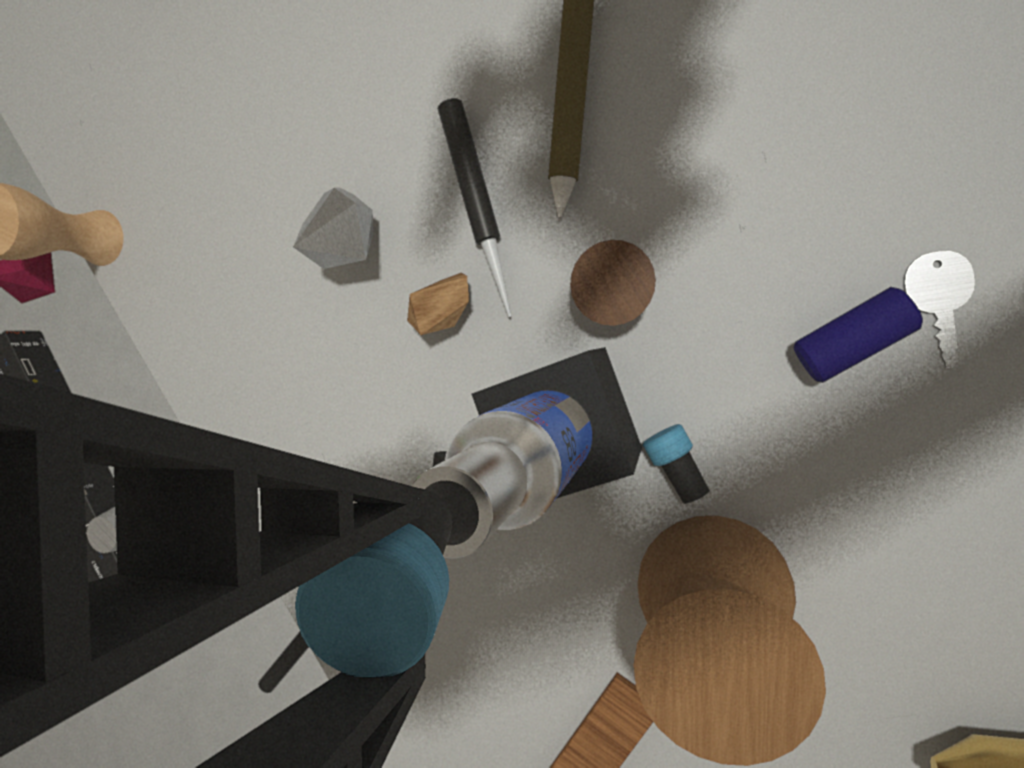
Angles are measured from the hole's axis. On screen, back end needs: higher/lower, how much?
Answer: Higher, 7°

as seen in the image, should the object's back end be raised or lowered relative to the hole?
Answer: it should be raised.

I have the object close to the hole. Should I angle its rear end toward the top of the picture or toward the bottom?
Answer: Top

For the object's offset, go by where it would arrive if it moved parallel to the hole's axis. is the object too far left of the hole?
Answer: no

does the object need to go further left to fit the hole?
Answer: yes

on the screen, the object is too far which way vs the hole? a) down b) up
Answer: b

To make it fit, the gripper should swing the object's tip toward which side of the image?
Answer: Right
